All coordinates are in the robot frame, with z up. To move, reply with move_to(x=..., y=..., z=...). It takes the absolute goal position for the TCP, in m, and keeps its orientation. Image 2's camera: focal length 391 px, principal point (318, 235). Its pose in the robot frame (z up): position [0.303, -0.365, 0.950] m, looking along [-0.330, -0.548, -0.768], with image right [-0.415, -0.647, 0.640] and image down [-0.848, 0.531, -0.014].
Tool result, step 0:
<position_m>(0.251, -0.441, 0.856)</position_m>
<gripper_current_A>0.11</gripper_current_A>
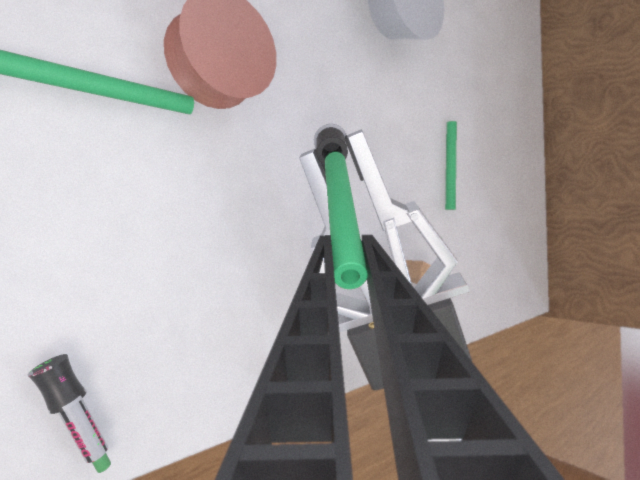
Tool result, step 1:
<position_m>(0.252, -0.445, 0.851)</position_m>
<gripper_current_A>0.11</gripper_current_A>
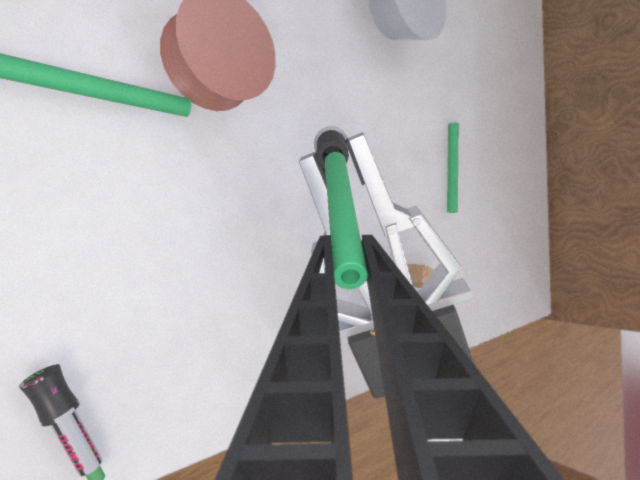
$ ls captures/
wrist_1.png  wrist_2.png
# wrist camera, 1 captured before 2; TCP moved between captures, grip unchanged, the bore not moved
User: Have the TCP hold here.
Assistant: move_to(x=0.252, y=-0.445, z=0.851)
